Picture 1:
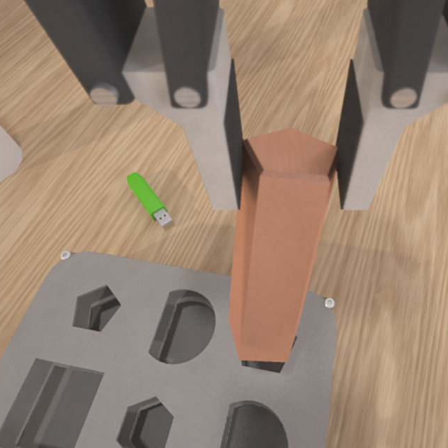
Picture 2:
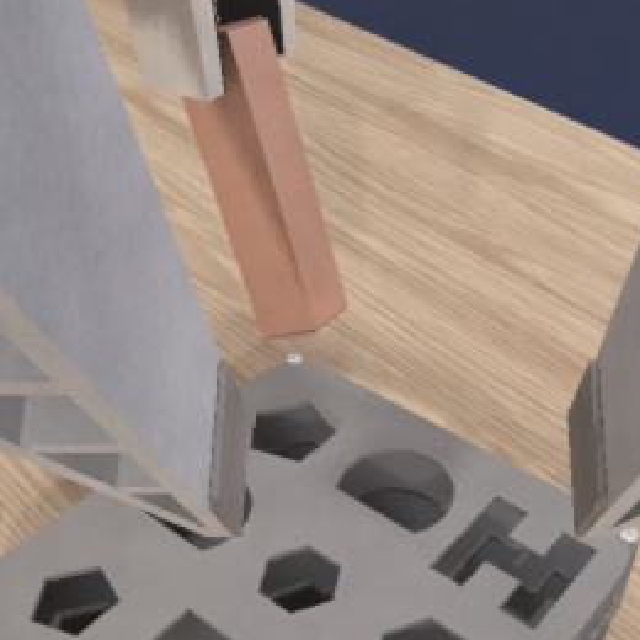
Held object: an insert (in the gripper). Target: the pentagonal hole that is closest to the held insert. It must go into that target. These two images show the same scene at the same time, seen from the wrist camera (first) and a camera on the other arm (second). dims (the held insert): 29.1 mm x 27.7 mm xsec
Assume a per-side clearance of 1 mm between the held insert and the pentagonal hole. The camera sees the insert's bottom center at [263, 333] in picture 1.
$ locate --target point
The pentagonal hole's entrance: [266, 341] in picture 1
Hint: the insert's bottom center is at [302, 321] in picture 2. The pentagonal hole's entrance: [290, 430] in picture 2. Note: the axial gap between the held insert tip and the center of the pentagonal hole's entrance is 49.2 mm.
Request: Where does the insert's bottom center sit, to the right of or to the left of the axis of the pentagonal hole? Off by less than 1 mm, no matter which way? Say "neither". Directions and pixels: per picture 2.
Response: Right
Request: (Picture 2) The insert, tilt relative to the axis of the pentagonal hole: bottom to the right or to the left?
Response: Right
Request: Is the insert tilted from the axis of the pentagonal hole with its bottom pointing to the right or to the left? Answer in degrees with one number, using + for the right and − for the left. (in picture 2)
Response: 12
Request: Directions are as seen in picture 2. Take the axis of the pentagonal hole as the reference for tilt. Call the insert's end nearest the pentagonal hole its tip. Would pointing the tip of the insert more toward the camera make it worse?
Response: Yes
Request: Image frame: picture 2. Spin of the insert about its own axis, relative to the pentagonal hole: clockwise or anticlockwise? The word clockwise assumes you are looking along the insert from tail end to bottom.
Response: Anticlockwise
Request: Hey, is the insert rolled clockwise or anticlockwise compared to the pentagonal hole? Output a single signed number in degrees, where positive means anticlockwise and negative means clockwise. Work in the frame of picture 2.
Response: 11
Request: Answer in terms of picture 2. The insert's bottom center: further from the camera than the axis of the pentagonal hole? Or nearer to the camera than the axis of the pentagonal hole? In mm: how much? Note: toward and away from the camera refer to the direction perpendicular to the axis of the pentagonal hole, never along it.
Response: 3.8 mm nearer
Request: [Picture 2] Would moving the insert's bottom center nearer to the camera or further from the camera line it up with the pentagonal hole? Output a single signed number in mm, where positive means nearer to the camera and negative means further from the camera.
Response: -3.8
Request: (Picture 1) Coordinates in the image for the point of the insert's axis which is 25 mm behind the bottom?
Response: [270, 292]
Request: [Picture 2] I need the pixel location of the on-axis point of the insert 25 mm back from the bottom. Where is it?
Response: [278, 244]
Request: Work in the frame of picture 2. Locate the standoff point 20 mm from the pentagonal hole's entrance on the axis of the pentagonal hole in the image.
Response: [286, 387]
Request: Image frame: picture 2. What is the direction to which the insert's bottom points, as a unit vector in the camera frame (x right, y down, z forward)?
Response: [0.23, 0.85, 0.47]
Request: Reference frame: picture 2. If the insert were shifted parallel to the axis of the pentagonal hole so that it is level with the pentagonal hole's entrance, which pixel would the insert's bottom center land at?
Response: [310, 436]
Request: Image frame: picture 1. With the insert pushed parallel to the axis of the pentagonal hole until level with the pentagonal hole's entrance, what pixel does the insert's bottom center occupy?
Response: [267, 357]
